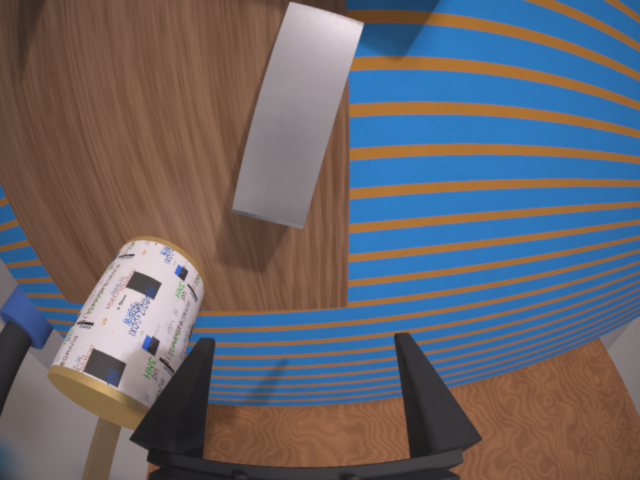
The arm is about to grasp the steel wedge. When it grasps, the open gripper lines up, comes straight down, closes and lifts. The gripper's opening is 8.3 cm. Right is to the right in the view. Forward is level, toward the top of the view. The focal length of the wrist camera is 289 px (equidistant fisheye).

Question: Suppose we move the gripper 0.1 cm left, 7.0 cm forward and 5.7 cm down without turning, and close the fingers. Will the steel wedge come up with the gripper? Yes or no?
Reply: Yes
